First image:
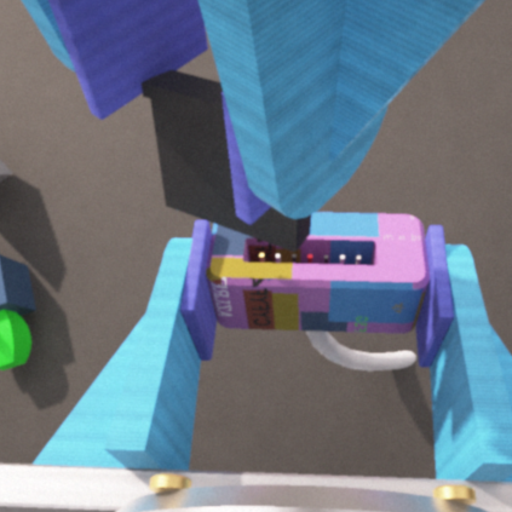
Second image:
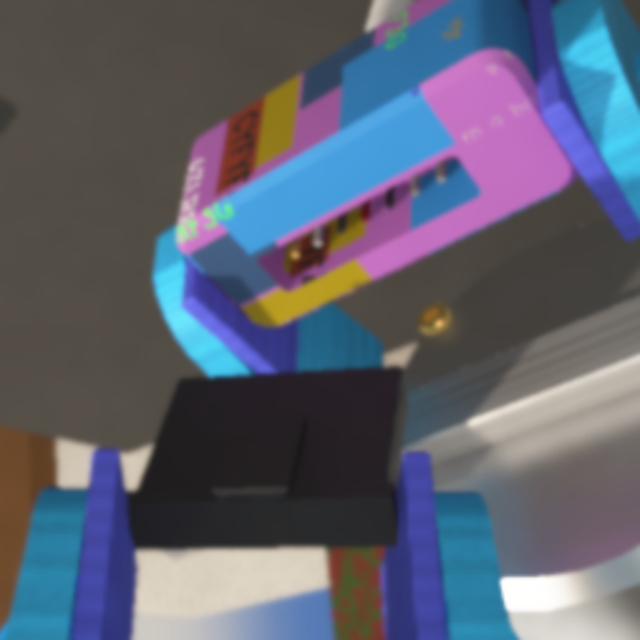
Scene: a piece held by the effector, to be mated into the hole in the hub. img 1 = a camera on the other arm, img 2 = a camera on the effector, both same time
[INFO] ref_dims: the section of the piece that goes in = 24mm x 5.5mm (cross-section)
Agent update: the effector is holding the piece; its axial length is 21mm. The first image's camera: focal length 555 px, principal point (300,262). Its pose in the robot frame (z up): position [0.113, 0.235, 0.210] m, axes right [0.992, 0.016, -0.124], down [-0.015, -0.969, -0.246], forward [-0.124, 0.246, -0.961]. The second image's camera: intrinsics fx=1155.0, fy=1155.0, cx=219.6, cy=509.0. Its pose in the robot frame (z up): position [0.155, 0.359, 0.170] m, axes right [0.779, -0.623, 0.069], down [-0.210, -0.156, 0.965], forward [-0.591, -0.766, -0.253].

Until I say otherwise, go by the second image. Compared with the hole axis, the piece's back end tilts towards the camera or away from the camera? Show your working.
If it were straight, the piece would be seen about 47° from end-on
It's seen about 37° from end-on
Its back end leans 47 - 37 = 10° towards the camera, so its leading end points away from the camera
Answer: Towards
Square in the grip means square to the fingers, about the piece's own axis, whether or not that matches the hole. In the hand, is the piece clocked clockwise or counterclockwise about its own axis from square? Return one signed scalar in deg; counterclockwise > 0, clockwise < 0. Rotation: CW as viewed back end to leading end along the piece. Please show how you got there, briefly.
Across its leading end, its midline runs from (183,397) to (406,385)
Square in the fingers, that would run from (180,379) to (406,404)
So it's rolled about 11° counterclockwise
Answer: +11
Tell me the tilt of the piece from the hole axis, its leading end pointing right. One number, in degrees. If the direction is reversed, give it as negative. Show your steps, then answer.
Leading end at (291,391)
20 mm back along its center line: (258,519)
If it were straight, that would be at (276,547)
The difference has a component of 18.8 px left
At about 10.66 px/mm, that's 18.8 / 10.66 = 1.8 mm
Its back end leans asin(1.8 / 20) = 5° that way, so its leading end points right
Answer: +5
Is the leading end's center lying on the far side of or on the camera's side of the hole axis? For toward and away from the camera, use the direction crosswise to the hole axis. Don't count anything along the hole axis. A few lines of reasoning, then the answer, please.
The second image: leading end at (291,391), hole at (364,228)
The first image: leading end at (236,220), hole at (310,251)
Let g be the gap along the axis, d the offset away from the second image's camera, and s the offset to the right in the second image
s ≈ -6.3 mm
In the second image it looks 16.9 mm out along the axis: 0.64 g + 0.77 d + 0.03 s = 16.9
In the first image it looks 4.8 mm out along the axis: 0.63 g - 0.61 d - 0.49 s = 4.8
Solving: g = 13.4 mm, d = 11.0 mm
Answer: Far side
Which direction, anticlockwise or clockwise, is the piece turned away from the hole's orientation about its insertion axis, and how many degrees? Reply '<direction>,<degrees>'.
clockwise,25
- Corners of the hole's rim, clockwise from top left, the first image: (245,237), (376,240), (377,265), (242,262)
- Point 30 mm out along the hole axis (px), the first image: (311,117)
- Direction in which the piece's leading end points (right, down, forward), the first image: [-0.04, 0.75, 0.66]
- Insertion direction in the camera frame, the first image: [0.01, 0.61, 0.79]
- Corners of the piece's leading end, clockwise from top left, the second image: (177,376), (403,363), (408,407), (188,417)
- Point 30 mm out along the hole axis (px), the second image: (353,449)
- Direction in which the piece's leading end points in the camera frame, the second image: [0.20, -0.66, 0.72]
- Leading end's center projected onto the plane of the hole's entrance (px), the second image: (300,302)
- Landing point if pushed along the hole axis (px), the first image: (243,270)
